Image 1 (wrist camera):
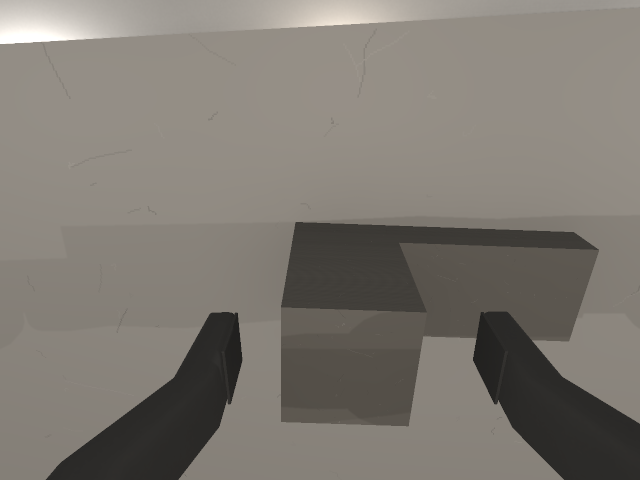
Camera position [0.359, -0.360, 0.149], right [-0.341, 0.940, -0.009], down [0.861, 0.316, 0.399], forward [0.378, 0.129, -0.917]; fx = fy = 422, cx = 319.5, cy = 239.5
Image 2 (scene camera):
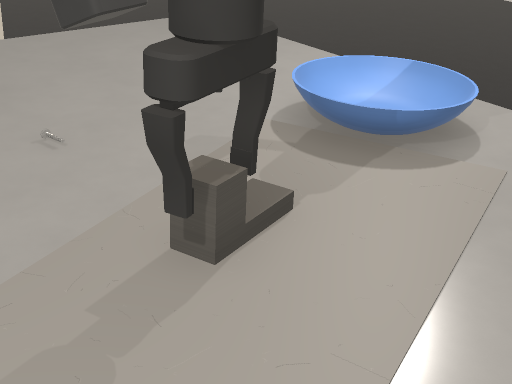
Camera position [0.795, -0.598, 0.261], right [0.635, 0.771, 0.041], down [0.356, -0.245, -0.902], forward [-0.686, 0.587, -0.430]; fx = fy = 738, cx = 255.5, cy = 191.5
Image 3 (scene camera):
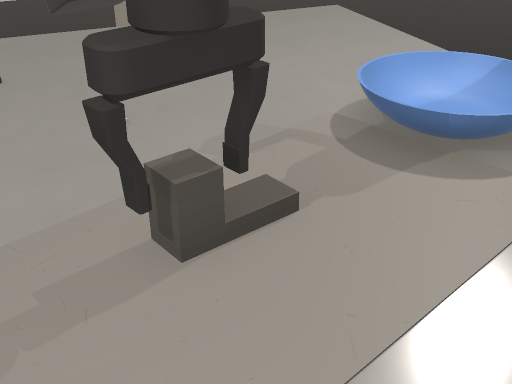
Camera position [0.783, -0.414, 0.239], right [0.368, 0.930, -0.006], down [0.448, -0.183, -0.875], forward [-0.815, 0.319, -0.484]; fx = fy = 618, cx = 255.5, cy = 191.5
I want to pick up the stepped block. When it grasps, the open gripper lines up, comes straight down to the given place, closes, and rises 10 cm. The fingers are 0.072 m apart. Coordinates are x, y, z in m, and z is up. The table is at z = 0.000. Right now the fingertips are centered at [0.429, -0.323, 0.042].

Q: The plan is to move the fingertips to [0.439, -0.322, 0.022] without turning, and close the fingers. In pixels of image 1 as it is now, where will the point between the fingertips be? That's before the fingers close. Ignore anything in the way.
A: [344, 324]

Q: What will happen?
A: It's held firmly, and lifts cleanly.

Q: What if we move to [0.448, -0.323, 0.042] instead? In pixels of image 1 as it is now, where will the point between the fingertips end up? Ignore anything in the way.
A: [335, 382]

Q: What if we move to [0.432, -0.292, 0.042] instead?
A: [443, 372]
